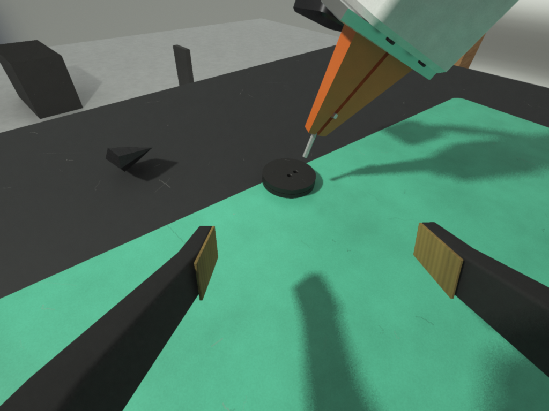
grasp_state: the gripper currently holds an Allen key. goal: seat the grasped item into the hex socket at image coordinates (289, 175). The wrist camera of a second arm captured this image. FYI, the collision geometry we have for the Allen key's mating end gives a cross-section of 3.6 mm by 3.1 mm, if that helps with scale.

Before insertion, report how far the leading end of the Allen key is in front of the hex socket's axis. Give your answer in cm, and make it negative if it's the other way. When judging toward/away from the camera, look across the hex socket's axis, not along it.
0.36
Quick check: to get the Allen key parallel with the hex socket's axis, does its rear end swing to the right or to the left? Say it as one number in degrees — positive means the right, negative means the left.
-14
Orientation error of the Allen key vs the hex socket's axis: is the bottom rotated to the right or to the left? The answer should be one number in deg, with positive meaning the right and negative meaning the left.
-14
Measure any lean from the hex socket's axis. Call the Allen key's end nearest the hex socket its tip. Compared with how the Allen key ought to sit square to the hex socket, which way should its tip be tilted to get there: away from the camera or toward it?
Away from the camera
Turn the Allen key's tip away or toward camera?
away
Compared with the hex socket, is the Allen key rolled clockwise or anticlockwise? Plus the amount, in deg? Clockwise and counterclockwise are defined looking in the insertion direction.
Unclear from this view: probably between 83° clockwise and 3° anticlockwise. I'd look again from closer, or from another side.
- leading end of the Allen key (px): (304, 157)
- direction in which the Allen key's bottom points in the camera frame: [-0.33, 0.85, 0.40]
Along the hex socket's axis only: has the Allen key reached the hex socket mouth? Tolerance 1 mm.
no
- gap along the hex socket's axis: 2.03 cm
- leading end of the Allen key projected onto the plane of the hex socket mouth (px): (301, 179)
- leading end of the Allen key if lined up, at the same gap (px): (292, 153)
